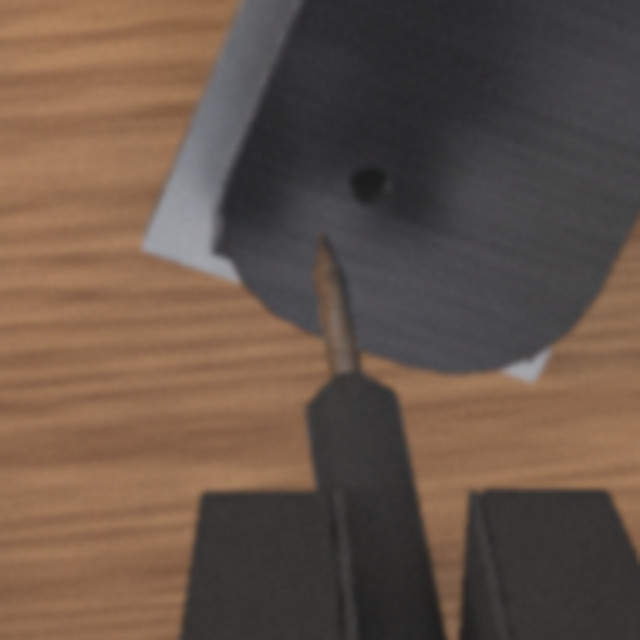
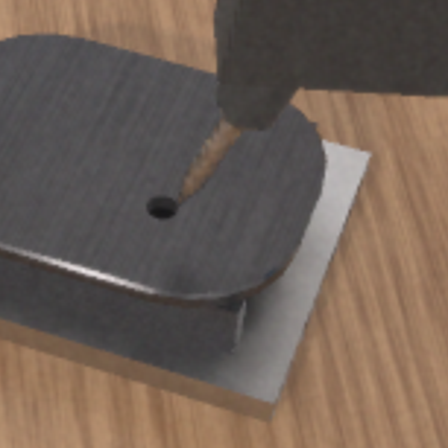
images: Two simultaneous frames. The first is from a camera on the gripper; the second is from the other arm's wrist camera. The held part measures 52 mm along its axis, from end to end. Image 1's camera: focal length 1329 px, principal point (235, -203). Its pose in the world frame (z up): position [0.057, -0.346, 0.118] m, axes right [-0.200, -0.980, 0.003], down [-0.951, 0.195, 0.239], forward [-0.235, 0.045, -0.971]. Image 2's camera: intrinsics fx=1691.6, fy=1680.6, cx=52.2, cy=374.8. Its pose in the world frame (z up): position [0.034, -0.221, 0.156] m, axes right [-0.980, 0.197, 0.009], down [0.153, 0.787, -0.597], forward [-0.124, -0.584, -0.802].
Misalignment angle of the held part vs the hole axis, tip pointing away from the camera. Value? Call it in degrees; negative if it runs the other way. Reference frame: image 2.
-9

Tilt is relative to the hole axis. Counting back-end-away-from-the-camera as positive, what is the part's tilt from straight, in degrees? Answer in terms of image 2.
9 degrees

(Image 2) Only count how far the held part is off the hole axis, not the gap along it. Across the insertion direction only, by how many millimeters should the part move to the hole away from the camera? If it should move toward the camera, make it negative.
+4.4 mm

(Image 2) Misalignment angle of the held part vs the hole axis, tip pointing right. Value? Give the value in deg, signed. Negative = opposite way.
-23

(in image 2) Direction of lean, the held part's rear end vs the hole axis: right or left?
right
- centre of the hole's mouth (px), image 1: (369, 186)
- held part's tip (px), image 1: (321, 232)
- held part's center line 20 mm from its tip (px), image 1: (363, 472)
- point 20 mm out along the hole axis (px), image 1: (397, 328)
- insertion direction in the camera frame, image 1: [0.00, -0.24, 0.97]
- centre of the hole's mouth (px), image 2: (162, 207)
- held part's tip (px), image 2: (177, 205)
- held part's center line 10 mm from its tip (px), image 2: (221, 140)
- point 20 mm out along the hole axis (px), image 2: (174, 78)
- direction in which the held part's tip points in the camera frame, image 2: [-0.41, 0.62, 0.67]
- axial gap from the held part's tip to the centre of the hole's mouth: 5.4 mm
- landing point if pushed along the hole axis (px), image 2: (174, 237)
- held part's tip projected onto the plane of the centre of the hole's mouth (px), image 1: (317, 198)

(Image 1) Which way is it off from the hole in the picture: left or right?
Left

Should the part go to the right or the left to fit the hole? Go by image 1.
It should go to the right.
